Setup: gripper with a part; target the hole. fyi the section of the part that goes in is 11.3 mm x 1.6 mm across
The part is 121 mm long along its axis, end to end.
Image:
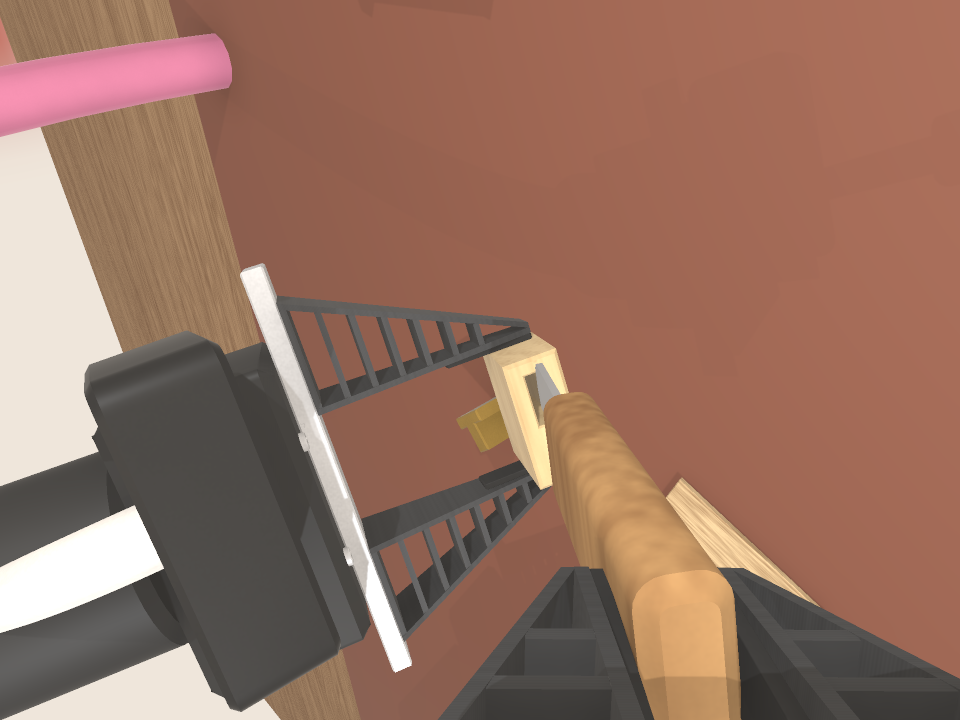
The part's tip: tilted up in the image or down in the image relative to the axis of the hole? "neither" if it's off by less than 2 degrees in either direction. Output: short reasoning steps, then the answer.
Tip at [537, 377]
50 mm back along its center line: [570, 440]
If it were straight, that would be at [607, 438]
The difference has a component of 0.8 px down in the image
At about 5.04 px/mm, that's 0.8 / 5.04 = 0.2 mm
Its tail end leans asin(0.2 / 50) = 0° that way
=> neither
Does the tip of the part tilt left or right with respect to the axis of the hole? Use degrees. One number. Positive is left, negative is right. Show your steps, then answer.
Tip at [537, 377]
50 mm back along its center line: [570, 440]
If it were straight, that would be at [607, 438]
The difference has a component of 36.8 px left
At about 5.04 px/mm, that's 36.8 / 5.04 = 7.3 mm
Its tail end leans asin(7.3 / 50) = 8° that way, so its tip points right
=> -8
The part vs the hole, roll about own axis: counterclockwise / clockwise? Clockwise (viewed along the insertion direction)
clockwise
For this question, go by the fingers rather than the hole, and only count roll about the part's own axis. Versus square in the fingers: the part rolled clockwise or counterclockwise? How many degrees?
9 degrees counterclockwise
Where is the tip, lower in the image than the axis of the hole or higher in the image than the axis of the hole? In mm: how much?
7.2 mm higher
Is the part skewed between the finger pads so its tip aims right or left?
left
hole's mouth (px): [541, 398]
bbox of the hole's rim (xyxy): [524, 370, 557, 426]
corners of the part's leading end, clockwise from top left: [535, 368], [538, 367], [540, 387], [537, 387]
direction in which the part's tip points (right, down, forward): [-0.04, -0.21, 0.98]
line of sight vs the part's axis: 15 degrees
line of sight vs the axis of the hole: 22 degrees
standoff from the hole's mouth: 5.3 mm
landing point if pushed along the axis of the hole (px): [532, 373]
